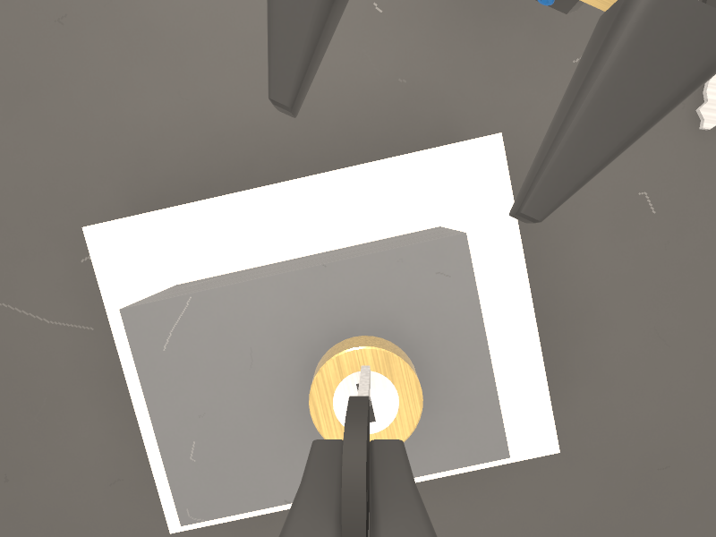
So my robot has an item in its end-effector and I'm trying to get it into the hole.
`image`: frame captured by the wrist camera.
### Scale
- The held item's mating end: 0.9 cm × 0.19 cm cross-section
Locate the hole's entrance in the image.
(366, 402)
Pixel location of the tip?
(366, 381)
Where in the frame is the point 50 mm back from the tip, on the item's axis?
(354, 510)
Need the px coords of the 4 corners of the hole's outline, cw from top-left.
(356, 384), (366, 381), (375, 421), (365, 423)
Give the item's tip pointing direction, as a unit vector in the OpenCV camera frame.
[0.04, -0.10, 0.99]
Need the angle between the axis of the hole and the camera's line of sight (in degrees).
21.9°
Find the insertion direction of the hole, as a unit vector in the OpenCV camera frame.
[0.00, -0.12, 0.99]
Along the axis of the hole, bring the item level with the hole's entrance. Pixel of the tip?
(366, 380)
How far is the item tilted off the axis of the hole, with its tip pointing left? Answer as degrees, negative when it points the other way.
-2.5
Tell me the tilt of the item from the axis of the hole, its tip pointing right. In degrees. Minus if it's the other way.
2.5
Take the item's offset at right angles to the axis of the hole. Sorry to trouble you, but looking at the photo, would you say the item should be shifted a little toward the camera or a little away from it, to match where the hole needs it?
away
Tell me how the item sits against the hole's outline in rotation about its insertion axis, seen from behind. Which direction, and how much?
Clockwise, 12.5 degrees
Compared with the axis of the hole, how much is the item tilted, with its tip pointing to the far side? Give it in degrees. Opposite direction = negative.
1.1
